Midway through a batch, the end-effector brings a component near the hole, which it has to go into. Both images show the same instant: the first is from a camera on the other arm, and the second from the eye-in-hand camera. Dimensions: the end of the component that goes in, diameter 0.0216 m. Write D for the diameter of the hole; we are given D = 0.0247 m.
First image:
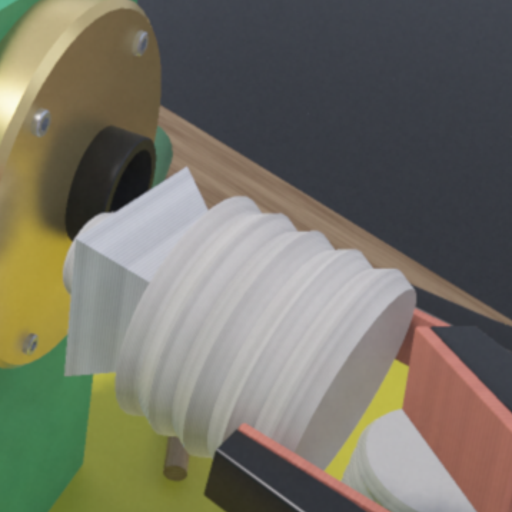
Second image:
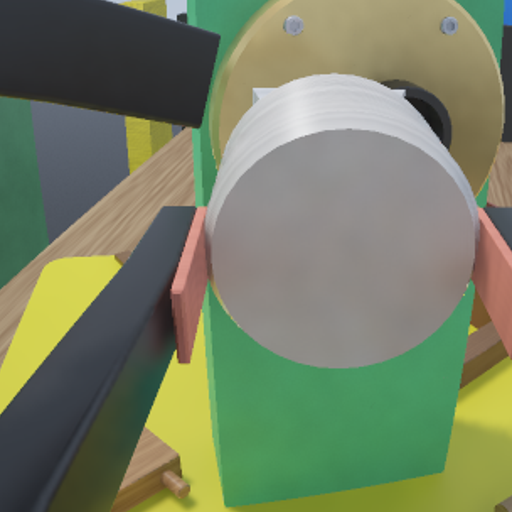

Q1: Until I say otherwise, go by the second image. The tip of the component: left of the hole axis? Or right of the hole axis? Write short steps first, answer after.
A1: Tip at (325, 149), hole at (404, 138)
Gap along the axis ≈ 2.2 mm
Pushed straight in, it lands at (323, 147)
Its miss has a component of 80.9 px left
Scale that way ≈ 3.37 px/mm
Offset = 80.9 / 3.37 = 24.0 mm
=> Left

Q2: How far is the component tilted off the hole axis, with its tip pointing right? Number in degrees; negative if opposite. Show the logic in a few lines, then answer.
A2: Tip at (325, 149)
50 mm back along its center line: (338, 221)
If it were straight, that would be at (385, 220)
The difference has a component of 45.6 px left
At about 4.6 px/mm, that's 45.6 / 4.6 = 9.9 mm
Its rear end leans asin(9.9 / 50) = 11° that way, so its tip points right
=> 11

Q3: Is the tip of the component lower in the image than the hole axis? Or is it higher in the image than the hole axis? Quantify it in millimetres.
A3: Lower, 1.4 mm
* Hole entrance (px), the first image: (129, 197)
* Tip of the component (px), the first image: (91, 253)
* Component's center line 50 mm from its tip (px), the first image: (276, 357)
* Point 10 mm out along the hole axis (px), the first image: (166, 211)
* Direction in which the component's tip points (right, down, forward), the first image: [-0.76, -0.48, 0.43]
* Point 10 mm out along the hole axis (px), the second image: (417, 149)
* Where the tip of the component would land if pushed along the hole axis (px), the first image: (83, 250)
